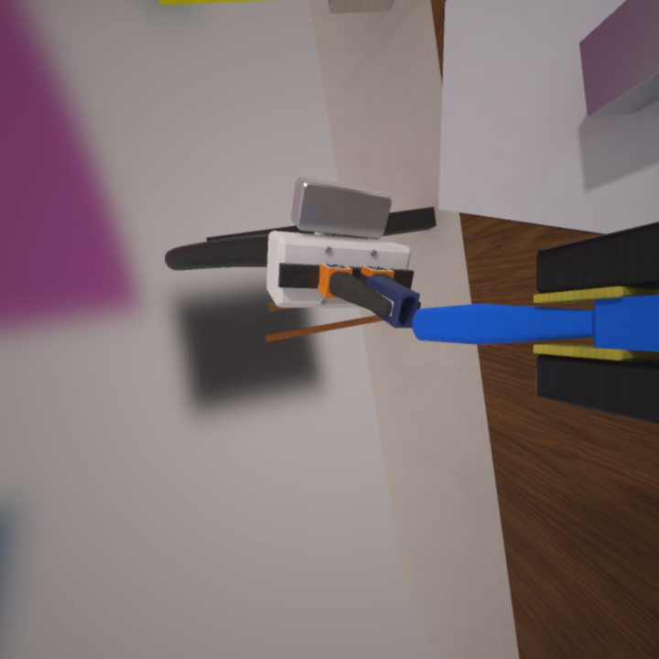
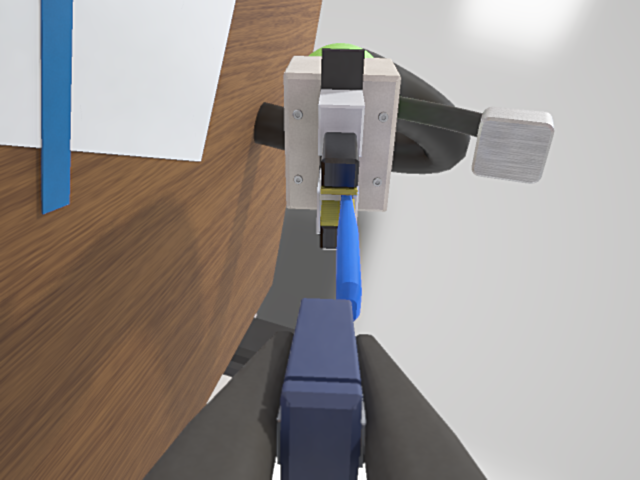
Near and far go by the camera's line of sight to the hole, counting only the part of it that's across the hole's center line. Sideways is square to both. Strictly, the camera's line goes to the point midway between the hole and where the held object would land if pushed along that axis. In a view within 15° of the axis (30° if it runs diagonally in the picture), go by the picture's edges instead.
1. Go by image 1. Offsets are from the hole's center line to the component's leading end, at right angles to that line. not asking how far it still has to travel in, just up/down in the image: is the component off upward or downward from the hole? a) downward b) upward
a

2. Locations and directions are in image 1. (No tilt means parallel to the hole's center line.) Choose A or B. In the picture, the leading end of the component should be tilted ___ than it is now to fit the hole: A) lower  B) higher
B

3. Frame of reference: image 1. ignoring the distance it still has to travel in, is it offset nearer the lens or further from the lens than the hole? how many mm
nearer the lens, 5 mm

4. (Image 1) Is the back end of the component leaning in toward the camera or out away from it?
toward
